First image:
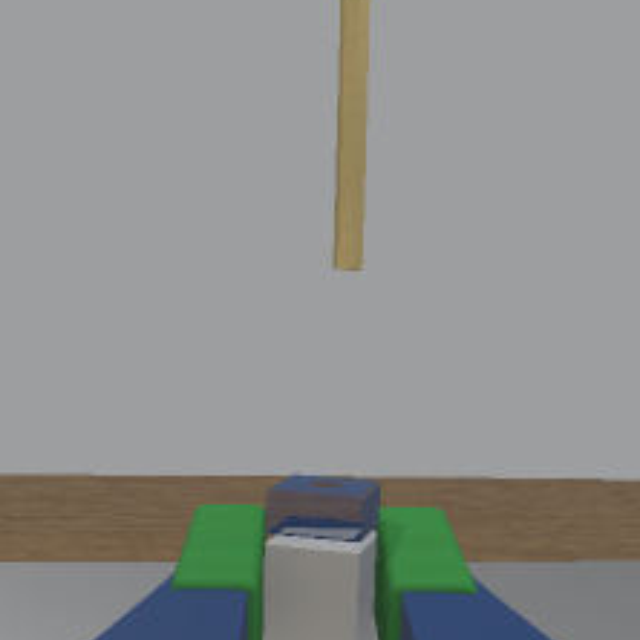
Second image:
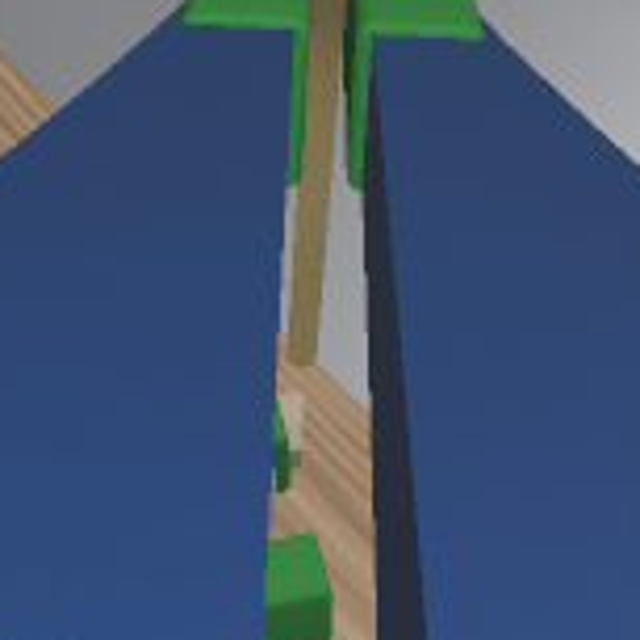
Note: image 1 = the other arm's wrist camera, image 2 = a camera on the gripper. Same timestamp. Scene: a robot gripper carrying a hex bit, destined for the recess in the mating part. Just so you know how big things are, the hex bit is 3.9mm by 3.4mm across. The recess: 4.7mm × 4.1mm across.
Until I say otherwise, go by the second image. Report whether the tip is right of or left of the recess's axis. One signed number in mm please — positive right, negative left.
8
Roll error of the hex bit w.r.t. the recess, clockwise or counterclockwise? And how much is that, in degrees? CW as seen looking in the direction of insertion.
Can't tell exactly from this view: probably between 25° clockwise and 8° counterclockwise. A closer look or another angle would help.
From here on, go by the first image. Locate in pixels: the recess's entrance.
(325, 484)
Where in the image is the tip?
(347, 270)
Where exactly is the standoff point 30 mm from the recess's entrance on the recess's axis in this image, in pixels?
(333, 245)
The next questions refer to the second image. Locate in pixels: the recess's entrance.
(232, 477)
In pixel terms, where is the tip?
(301, 356)
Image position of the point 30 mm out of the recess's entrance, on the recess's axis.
(235, 336)
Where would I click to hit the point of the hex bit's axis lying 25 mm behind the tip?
(312, 213)
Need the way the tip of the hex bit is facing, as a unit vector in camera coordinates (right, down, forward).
[-0.04, 0.79, 0.62]
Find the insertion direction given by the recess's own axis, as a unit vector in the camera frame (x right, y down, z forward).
[-0.04, 0.79, 0.62]
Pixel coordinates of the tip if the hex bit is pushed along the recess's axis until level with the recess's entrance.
(292, 481)
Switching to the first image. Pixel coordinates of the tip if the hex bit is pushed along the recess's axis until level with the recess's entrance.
(340, 474)
